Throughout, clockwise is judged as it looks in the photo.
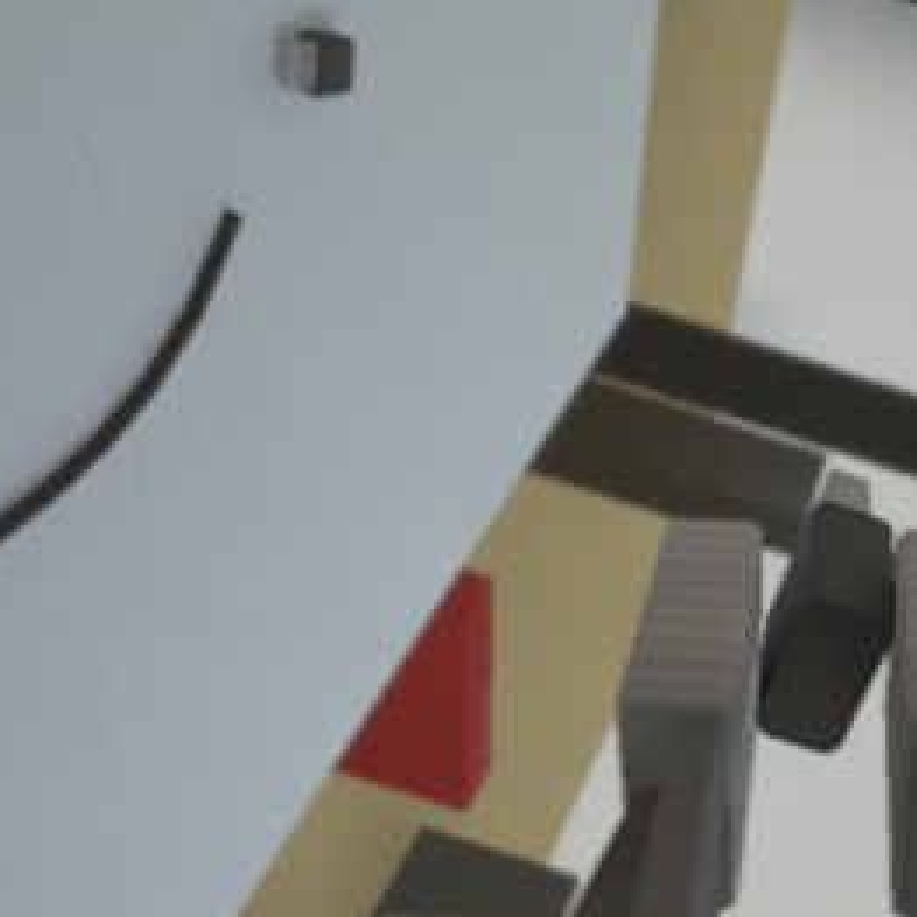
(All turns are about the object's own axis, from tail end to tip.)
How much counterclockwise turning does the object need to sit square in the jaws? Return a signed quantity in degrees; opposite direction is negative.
18.7

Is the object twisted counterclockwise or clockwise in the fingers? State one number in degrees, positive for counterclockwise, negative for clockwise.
-18.7
